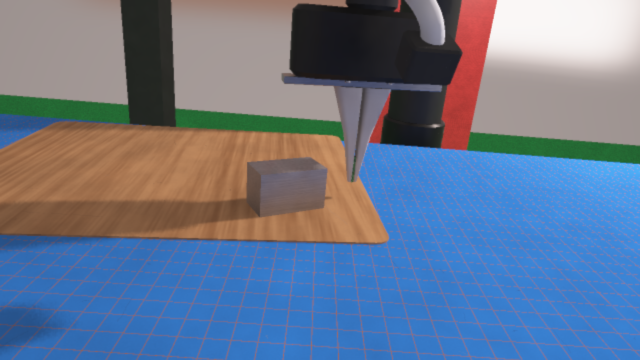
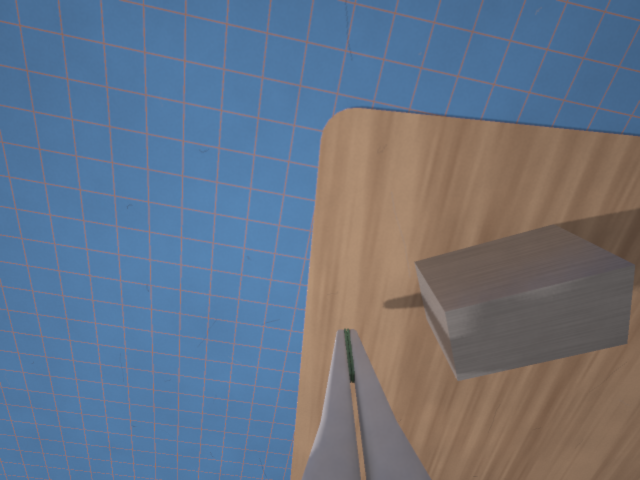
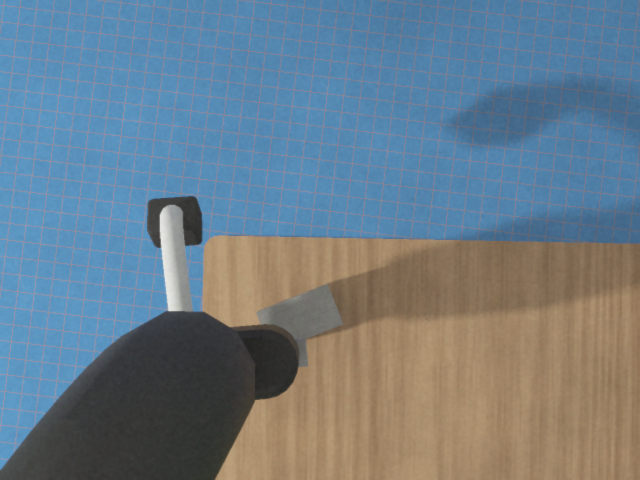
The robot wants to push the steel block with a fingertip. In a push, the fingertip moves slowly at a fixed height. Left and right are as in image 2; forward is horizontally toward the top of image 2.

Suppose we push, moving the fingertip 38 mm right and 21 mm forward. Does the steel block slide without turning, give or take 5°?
No.
